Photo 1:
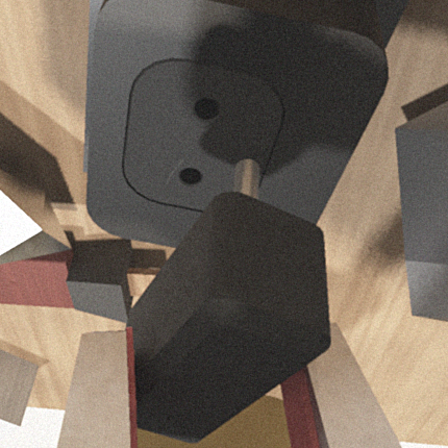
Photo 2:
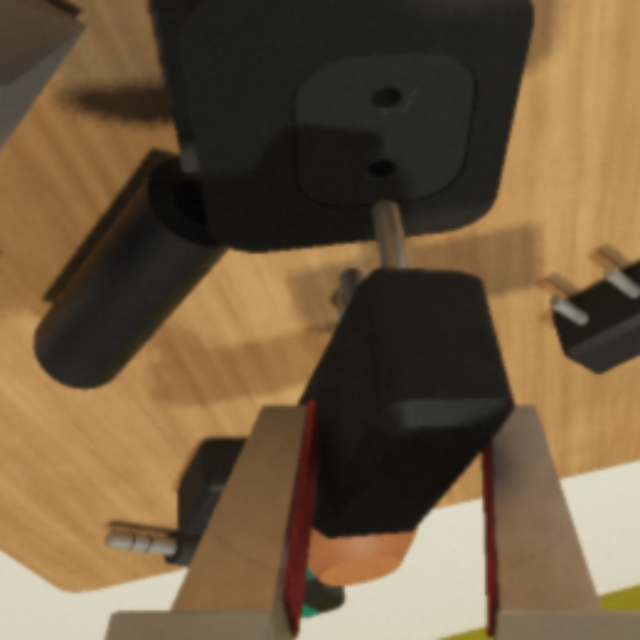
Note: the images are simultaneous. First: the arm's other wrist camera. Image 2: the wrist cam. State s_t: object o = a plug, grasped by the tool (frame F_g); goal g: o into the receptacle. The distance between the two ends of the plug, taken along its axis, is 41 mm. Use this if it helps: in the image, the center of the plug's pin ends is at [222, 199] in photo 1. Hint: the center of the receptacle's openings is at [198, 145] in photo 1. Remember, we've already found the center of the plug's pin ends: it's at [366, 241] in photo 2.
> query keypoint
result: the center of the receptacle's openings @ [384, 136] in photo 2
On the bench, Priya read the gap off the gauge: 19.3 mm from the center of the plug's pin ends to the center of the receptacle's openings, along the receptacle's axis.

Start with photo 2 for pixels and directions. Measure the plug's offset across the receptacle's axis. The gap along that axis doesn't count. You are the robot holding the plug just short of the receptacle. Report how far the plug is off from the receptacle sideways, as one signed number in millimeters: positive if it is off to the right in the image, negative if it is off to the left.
-6 mm
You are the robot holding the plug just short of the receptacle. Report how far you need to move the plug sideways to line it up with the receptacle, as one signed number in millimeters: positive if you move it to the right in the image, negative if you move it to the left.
+6 mm
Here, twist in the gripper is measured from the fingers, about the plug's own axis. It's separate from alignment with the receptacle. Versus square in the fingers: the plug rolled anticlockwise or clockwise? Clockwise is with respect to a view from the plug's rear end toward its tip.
Clockwise
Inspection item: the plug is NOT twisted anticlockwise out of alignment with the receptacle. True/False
True
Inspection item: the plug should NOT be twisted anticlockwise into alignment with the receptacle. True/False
False
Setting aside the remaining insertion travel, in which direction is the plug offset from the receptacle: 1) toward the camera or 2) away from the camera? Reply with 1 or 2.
2
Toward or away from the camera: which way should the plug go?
Toward the camera
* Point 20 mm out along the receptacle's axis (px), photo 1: [189, 210]
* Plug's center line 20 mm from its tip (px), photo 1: [215, 281]
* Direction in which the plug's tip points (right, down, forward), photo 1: [0.10, -0.77, 0.63]
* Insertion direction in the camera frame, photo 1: [0.10, -0.77, 0.63]
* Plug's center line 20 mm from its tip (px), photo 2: [384, 348]
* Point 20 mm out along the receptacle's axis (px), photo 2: [402, 226]
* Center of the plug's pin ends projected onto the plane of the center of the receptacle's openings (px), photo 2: [351, 154]
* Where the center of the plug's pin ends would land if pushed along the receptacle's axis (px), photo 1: [228, 136]
